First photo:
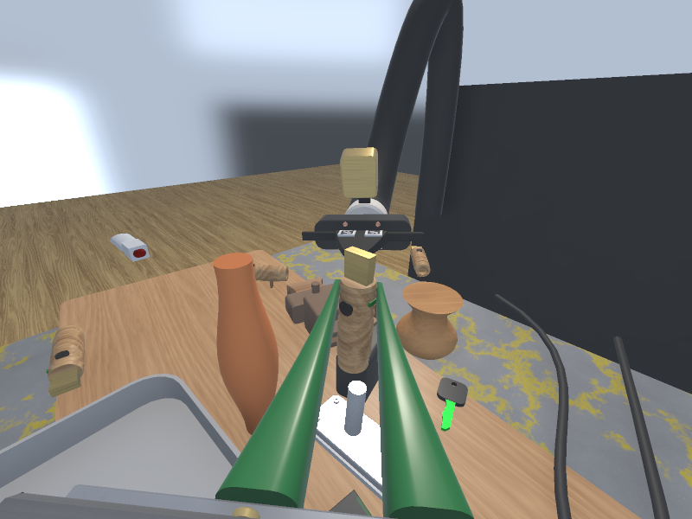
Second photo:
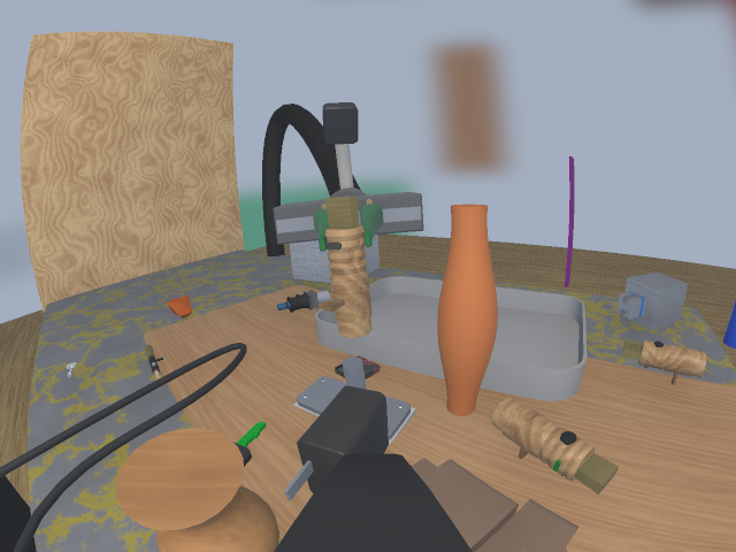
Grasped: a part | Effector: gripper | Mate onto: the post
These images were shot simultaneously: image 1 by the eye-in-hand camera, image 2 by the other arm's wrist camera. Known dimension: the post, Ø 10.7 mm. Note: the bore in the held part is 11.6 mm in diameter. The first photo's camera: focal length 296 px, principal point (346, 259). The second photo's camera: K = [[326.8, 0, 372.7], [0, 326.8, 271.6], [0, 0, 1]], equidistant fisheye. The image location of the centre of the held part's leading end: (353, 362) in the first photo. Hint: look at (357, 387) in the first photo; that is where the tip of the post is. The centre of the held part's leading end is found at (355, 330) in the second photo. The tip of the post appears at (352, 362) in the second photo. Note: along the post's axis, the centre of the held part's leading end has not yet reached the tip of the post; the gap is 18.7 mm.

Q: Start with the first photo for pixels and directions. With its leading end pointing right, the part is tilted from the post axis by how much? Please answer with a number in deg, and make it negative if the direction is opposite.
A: 2
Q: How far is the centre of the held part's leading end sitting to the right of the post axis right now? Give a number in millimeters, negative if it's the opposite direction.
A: -4
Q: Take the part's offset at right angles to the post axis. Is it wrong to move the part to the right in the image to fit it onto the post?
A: No
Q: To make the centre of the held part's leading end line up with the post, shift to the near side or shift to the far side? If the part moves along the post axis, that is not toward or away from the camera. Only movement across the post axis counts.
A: far side
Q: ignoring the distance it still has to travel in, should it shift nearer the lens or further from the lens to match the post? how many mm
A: further from the lens, 1 mm
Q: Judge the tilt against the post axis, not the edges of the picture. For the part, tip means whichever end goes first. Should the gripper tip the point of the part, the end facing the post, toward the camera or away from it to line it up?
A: Toward the camera
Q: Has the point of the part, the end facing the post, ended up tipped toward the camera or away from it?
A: Away from it
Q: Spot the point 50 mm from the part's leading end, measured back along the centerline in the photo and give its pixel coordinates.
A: (358, 283)
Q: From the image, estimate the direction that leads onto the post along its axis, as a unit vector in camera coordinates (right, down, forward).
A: [-0.07, 0.93, 0.37]
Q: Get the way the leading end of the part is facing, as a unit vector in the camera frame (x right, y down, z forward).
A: [-0.04, 0.90, 0.43]
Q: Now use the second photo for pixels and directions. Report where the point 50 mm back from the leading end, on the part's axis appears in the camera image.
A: (344, 232)
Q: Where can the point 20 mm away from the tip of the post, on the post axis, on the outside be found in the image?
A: (346, 330)
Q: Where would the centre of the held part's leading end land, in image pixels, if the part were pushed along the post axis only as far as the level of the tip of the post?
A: (359, 360)
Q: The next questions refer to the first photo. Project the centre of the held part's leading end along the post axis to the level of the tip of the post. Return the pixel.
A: (350, 388)
